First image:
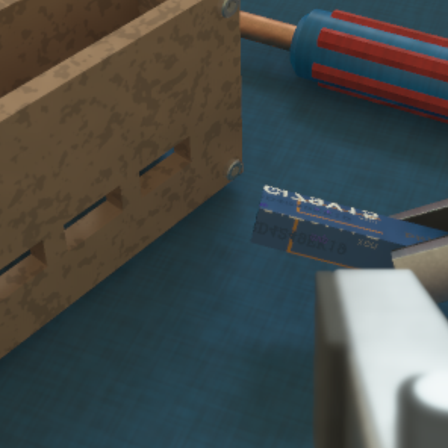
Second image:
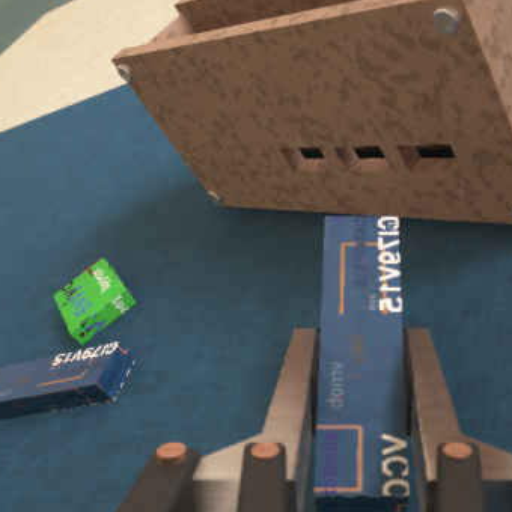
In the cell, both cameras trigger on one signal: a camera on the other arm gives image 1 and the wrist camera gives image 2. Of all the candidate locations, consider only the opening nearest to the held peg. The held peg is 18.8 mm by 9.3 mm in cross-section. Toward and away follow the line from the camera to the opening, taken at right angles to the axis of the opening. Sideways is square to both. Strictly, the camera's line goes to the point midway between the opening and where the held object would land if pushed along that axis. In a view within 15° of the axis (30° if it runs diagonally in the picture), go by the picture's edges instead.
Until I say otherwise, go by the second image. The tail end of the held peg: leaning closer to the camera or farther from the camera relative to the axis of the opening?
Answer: Closer

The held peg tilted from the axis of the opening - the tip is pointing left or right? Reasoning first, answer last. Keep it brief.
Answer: Tip at [361, 228]
50 mm back along its center line: [361, 393]
If it were straight, that would be at [247, 373]
The difference has a component of 99.9 px right
At about 4.36 px/mm, that's 99.9 / 4.36 = 22.9 mm
Its tail end leans asin(22.9 / 50) = 27° that way, so its tip points left
So: Left

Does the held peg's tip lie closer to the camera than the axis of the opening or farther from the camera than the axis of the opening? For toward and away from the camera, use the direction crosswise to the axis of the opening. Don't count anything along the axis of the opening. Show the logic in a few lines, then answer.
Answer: The second image: tip at [361, 228], opening at [428, 159]
The first image: tip at [257, 212], opening at [165, 166]
Let g be the gap along the axis, d the offset away from the second image's camera, and s the offset to the right in the second image
s ≈ -2.8 mm
In the second image it looks 24.8 mm out along the axis: 0.79 g + 0.61 d = 24.8
In the first image it looks -2.4 mm across the axis (down is positive): 1.0 d - 0.02 s = -2.4
Solving: g = 33.3 mm, d = -2.5 mm
So: Closer

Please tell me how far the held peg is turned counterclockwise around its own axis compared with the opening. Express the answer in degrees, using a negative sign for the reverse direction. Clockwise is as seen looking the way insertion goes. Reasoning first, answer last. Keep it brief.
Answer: Across its tip, its midline runs from [325, 228] to [397, 228]
Matched to the opening, that would run from [330, 240] to [393, 216]
So it's rolled about 29° clockwise
So: -29
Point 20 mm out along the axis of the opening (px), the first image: [219, 200]
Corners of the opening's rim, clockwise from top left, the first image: [138, 171], [189, 135], [191, 162], [141, 198]
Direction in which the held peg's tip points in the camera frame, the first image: [-0.97, -0.25, 0.02]
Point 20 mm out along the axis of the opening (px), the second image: [392, 205]
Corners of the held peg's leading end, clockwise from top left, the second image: [324, 216], [397, 216], [396, 240], [326, 240]
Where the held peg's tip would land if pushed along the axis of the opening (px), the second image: [424, 148]
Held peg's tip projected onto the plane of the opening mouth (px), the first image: [165, 156]

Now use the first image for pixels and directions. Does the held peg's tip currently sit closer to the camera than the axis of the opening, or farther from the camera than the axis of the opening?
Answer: Closer

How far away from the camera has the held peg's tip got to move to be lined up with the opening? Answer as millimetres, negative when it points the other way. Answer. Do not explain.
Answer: 2.8
